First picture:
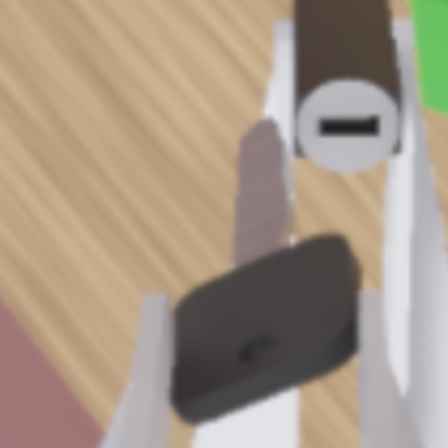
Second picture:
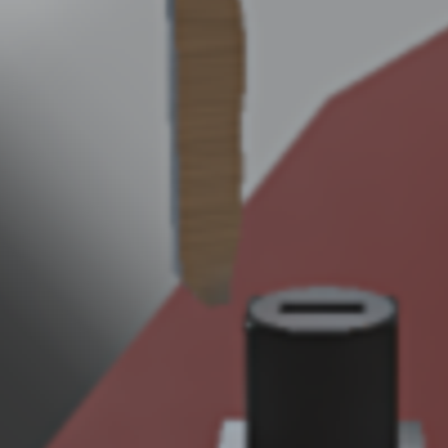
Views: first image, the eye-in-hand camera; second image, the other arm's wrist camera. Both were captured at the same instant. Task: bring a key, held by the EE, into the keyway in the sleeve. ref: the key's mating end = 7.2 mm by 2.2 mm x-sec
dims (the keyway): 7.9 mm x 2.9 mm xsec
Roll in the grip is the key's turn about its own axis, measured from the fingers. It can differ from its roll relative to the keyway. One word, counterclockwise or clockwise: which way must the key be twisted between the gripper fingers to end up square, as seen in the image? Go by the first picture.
clockwise
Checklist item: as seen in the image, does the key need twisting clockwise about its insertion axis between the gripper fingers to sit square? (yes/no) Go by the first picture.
Yes
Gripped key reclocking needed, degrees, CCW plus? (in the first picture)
-25.4°
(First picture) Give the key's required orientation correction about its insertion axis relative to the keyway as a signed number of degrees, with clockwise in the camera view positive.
25.4°
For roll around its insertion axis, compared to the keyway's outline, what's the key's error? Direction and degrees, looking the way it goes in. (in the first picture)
Counterclockwise 25.4°
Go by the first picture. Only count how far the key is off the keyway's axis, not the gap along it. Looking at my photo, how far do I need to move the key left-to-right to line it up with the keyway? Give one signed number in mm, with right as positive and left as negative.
+10.0 mm
